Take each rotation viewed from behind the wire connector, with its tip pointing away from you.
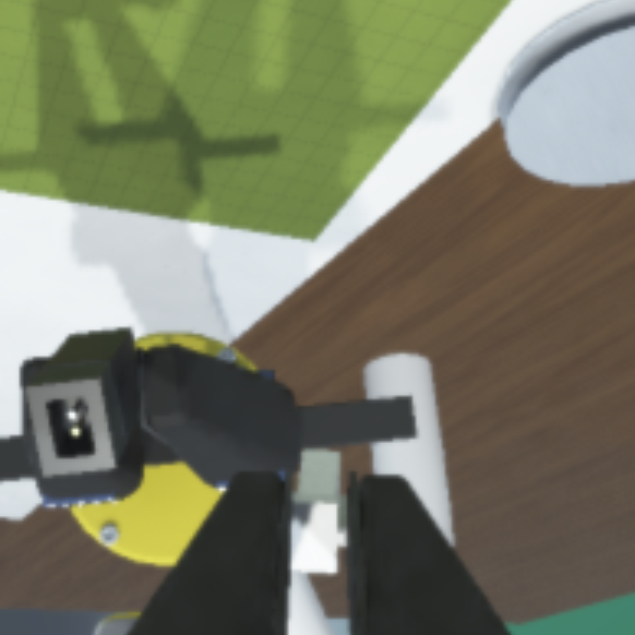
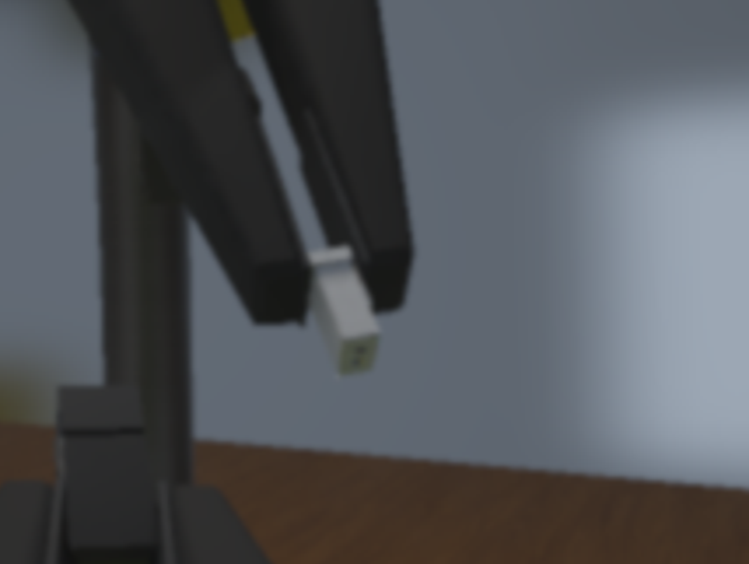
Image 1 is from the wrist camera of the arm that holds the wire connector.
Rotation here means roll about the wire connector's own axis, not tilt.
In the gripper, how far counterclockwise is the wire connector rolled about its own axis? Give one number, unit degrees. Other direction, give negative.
0
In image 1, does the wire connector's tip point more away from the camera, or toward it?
away
